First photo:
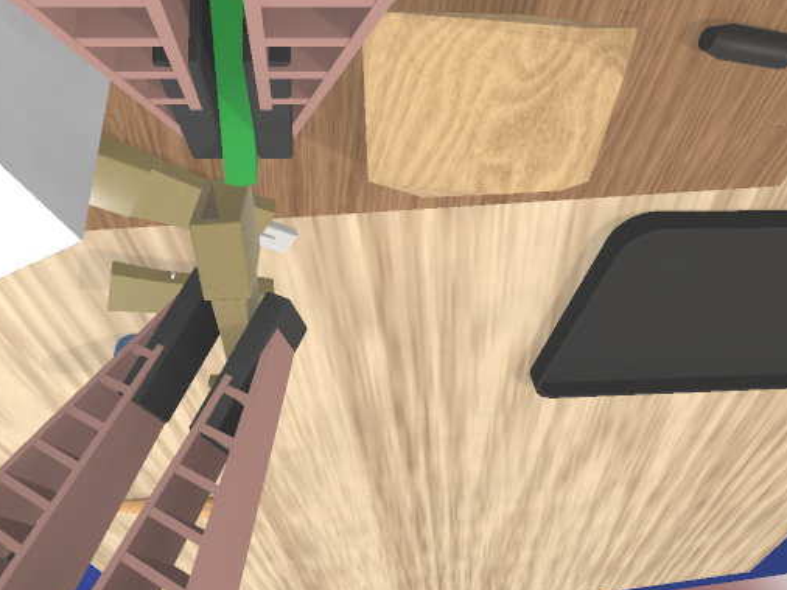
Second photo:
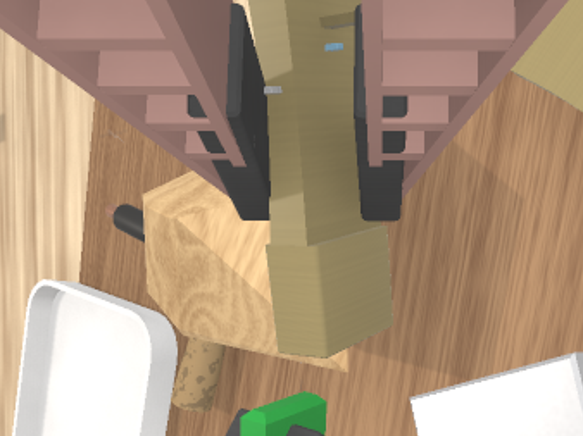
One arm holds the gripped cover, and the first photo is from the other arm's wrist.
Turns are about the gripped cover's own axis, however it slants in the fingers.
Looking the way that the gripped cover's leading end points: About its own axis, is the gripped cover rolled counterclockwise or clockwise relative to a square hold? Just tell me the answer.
clockwise

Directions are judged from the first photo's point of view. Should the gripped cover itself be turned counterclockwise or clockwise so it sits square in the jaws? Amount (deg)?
clockwise, 31°

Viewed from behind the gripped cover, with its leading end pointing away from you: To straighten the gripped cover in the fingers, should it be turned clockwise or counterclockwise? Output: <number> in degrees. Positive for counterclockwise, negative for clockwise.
31

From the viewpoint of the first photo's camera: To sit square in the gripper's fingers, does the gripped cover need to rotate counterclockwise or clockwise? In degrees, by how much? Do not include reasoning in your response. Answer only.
clockwise, 31°
